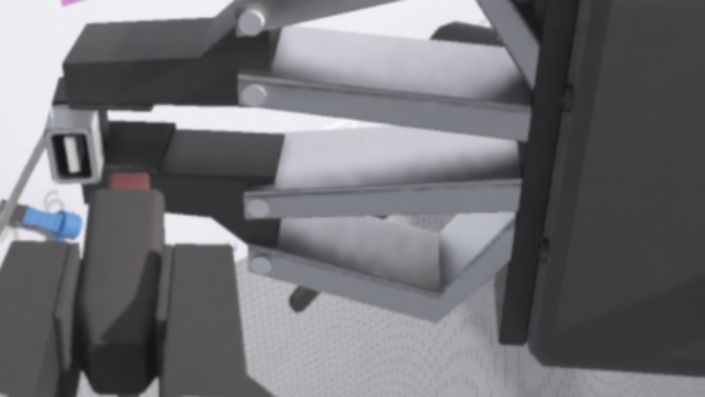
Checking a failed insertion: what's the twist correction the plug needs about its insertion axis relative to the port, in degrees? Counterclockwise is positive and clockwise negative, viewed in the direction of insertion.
4°
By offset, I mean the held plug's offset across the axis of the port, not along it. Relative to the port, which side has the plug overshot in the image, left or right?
Right
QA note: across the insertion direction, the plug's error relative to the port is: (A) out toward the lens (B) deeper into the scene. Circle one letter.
A
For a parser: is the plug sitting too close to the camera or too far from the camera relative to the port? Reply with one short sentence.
It is too close to the camera.
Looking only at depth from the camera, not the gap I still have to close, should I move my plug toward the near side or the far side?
Toward the far side.
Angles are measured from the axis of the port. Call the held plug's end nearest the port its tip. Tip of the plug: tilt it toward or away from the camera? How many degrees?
Away, 3°
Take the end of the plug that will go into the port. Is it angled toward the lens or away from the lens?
Toward the lens
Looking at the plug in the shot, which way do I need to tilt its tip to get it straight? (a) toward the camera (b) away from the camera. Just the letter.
b
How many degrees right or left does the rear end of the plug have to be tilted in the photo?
2° left.
